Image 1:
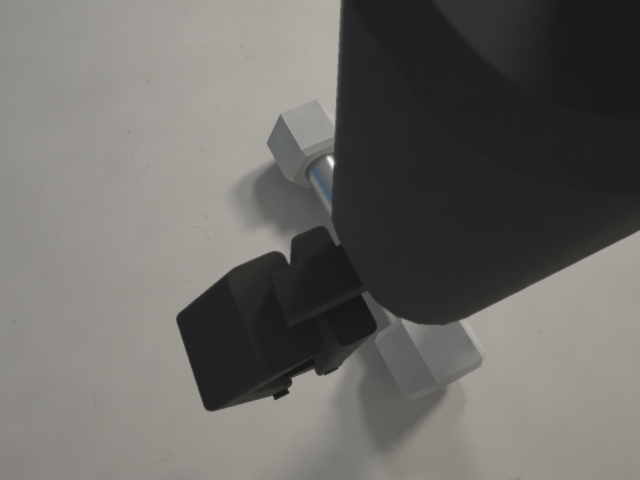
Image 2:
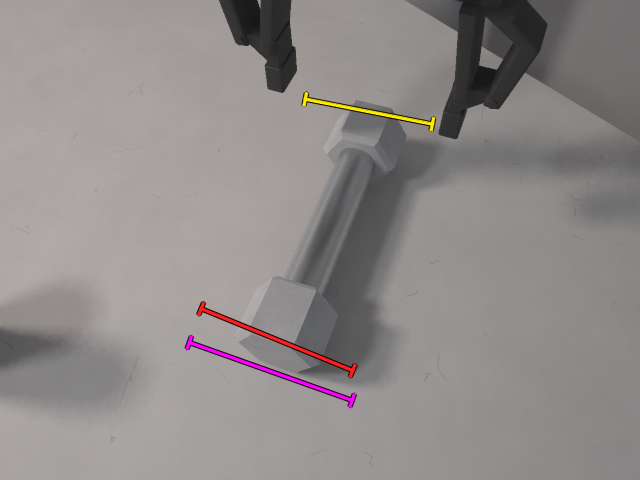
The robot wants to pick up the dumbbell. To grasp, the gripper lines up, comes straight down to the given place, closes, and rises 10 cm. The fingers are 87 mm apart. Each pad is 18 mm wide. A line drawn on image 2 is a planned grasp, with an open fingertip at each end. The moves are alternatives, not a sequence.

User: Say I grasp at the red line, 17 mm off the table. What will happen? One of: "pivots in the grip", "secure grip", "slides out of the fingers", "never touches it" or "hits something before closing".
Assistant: pivots in the grip

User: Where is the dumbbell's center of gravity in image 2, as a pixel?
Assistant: [330, 224]

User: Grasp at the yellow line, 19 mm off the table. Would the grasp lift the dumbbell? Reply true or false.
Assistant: false
